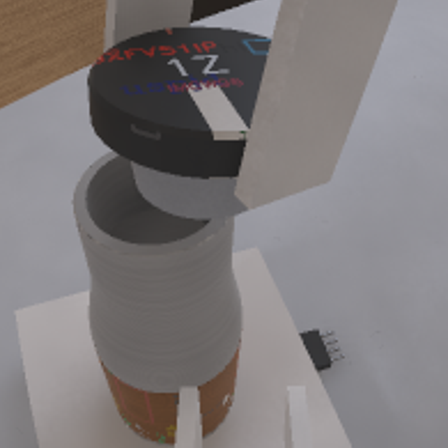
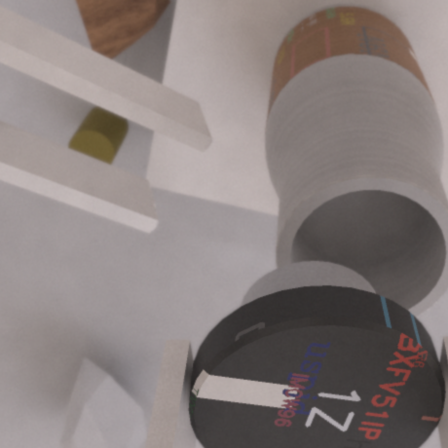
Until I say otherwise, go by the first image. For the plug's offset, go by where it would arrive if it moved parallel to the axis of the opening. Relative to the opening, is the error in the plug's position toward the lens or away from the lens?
Toward the lens
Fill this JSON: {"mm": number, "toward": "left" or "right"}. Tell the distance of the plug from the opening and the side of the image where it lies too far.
{"mm": 11.3, "toward": "right"}
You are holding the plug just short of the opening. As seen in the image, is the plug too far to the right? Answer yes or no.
Yes
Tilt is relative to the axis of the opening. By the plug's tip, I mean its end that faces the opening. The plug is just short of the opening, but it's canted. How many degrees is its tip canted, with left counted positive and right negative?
+3°
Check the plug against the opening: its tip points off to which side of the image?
Left
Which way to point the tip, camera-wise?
Away from the camera.
